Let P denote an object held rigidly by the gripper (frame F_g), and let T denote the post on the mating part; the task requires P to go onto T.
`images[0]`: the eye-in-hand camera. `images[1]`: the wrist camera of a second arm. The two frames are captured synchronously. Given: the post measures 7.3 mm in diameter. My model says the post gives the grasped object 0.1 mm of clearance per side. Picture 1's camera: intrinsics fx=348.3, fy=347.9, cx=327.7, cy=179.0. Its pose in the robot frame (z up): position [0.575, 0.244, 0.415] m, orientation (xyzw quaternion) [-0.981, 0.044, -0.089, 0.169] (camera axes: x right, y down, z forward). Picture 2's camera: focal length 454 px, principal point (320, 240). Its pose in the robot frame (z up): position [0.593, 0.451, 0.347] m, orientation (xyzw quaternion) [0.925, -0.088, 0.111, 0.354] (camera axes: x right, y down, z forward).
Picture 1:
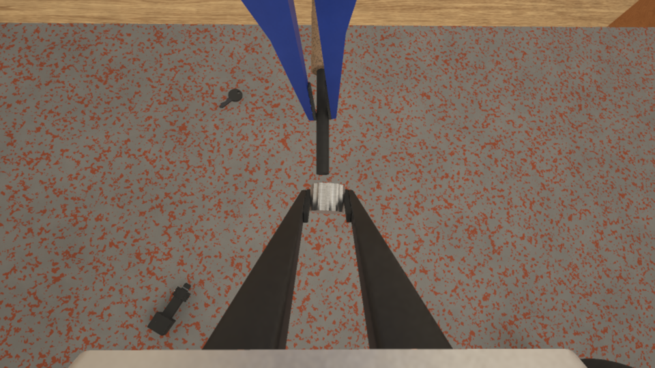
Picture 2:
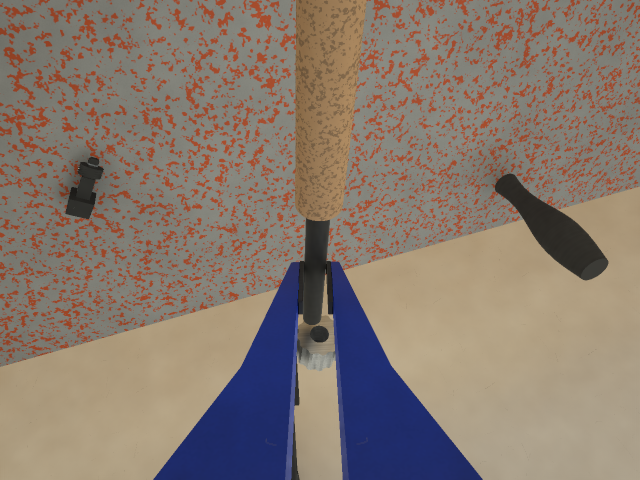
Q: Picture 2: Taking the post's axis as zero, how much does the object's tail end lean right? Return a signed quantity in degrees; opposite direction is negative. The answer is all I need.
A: -3
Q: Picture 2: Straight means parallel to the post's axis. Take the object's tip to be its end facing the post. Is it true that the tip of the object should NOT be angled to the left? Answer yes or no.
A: no
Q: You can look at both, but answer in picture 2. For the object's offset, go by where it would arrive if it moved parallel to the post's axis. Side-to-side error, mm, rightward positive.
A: 3 mm
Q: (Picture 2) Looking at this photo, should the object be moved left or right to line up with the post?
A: It should be moved left.
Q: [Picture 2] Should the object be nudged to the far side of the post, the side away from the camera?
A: Yes
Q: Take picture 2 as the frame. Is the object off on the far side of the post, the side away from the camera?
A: No
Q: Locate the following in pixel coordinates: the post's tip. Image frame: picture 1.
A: (322, 173)
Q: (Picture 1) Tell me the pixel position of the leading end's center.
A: (327, 185)
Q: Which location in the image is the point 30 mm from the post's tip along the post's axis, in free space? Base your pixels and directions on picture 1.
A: (322, 228)
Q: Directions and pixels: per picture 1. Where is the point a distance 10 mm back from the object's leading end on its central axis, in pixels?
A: (326, 204)
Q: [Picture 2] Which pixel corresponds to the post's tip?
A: (312, 317)
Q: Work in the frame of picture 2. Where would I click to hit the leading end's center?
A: (319, 334)
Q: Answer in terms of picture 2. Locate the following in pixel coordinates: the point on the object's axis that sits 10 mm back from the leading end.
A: (317, 345)
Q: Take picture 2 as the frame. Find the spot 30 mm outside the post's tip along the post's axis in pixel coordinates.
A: (309, 352)
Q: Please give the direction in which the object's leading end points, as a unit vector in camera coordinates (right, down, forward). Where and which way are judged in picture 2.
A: [0.10, -0.65, -0.76]
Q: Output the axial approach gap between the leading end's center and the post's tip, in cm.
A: 0.7 cm
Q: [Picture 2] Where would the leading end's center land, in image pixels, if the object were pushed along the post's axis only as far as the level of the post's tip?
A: (320, 324)
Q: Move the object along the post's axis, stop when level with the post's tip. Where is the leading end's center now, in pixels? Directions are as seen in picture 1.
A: (327, 172)
